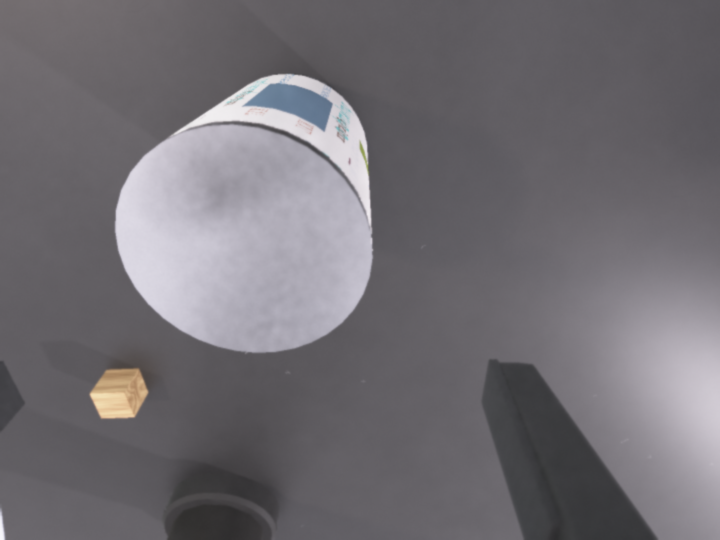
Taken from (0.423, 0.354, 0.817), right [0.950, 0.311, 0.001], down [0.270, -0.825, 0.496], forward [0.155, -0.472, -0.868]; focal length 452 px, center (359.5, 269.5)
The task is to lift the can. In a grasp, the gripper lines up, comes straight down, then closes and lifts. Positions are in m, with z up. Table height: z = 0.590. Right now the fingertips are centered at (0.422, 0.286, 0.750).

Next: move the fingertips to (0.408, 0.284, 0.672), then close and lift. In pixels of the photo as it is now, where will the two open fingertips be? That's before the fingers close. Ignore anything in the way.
(123, 217) and (392, 216)

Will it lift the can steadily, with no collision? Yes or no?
Yes

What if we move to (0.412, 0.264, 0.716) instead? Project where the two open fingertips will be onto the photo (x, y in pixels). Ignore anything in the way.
(61, 345) and (389, 344)

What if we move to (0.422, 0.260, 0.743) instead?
(41, 437) and (429, 435)

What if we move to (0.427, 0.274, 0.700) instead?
(140, 297) and (441, 296)

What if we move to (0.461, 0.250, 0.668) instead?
(255, 322) and (483, 321)
